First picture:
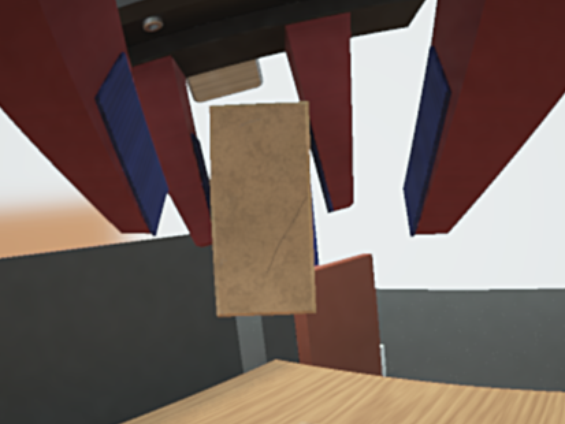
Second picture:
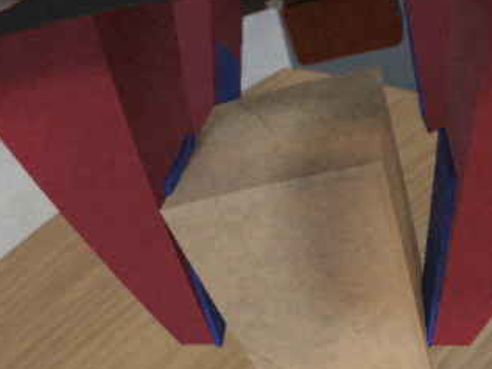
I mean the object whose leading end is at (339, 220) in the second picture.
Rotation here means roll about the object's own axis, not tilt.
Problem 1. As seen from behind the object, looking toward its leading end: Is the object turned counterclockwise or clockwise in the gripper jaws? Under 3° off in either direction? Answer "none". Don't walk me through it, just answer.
counterclockwise
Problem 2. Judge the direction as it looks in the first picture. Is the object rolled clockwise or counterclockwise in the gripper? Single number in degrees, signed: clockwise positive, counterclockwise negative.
+13
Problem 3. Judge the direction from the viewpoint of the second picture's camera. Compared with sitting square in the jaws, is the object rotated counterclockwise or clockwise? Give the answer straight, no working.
counterclockwise
